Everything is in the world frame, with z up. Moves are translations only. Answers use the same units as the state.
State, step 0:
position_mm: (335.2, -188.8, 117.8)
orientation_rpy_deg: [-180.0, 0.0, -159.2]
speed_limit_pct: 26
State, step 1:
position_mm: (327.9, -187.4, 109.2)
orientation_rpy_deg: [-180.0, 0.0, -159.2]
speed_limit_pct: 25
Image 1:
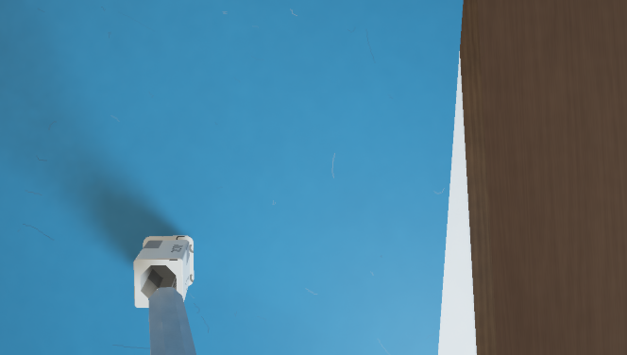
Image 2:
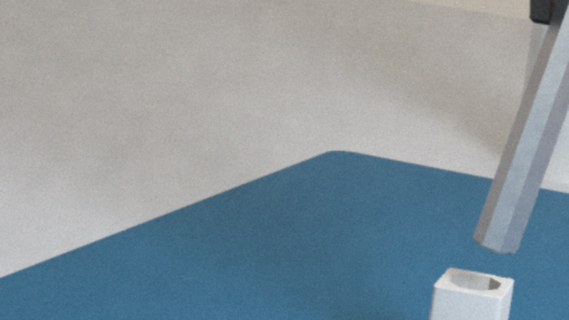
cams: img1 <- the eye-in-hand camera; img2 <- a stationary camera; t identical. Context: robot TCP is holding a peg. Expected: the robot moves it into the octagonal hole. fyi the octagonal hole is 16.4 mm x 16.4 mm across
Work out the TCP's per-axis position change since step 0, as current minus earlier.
(-7.3, 1.4, -8.6)
